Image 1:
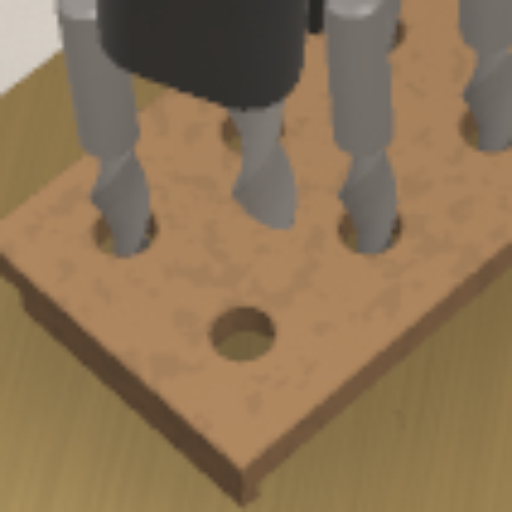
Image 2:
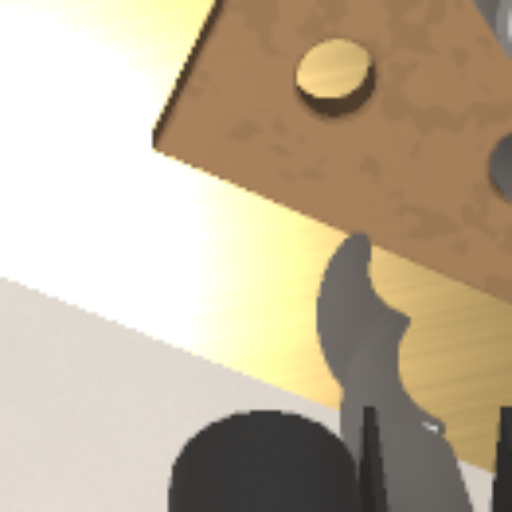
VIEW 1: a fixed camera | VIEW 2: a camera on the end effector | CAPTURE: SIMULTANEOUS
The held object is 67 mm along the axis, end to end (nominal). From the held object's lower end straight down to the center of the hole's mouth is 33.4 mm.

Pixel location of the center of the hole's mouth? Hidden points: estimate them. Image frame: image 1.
(242, 331)
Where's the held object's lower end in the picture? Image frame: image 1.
(266, 212)
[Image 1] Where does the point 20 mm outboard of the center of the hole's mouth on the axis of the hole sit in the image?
(231, 243)
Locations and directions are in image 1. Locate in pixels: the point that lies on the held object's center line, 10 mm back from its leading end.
(259, 164)
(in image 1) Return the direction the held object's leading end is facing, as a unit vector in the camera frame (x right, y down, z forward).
[0.01, 0.60, 0.80]
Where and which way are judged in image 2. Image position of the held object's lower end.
(347, 270)
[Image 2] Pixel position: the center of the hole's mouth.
(337, 80)
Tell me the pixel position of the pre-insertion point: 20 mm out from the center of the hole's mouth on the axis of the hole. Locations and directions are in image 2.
(361, 147)
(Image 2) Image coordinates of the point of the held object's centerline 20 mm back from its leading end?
(374, 367)
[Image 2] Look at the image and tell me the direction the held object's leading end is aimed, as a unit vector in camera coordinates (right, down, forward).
[-0.05, -0.43, 0.90]
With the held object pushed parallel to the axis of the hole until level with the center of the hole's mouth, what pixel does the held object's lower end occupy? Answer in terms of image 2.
(310, 142)
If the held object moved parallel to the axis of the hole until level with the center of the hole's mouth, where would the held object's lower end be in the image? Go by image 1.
(283, 362)
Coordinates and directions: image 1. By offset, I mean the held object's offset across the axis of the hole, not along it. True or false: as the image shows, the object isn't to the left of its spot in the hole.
True
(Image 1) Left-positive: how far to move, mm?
4.7 mm
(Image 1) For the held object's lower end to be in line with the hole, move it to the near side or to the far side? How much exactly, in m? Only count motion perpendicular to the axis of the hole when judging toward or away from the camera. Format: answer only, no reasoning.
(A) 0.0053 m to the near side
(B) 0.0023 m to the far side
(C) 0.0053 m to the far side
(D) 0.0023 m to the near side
C
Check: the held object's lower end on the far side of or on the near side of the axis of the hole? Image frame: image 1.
near side
